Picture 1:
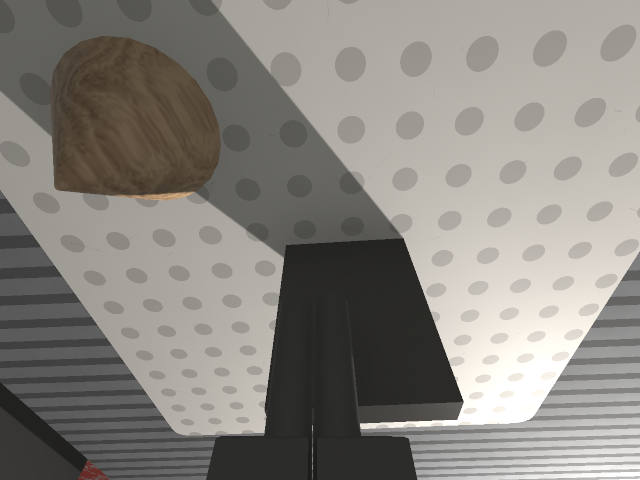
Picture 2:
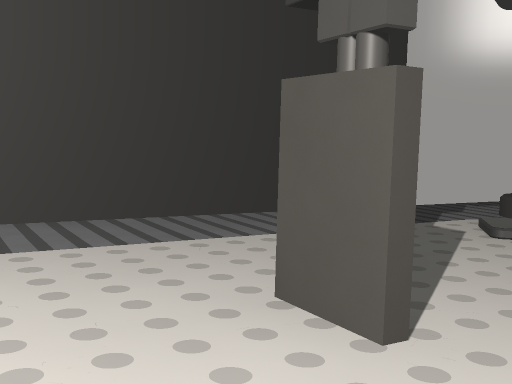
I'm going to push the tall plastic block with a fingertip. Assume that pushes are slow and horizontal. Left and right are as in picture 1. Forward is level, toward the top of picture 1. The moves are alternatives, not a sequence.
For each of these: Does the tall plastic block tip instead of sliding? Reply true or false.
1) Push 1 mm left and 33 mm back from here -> true
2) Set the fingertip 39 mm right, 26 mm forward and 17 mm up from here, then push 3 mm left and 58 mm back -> true
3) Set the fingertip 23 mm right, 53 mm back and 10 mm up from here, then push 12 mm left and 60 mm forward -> true
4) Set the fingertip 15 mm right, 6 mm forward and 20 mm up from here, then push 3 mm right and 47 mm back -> true
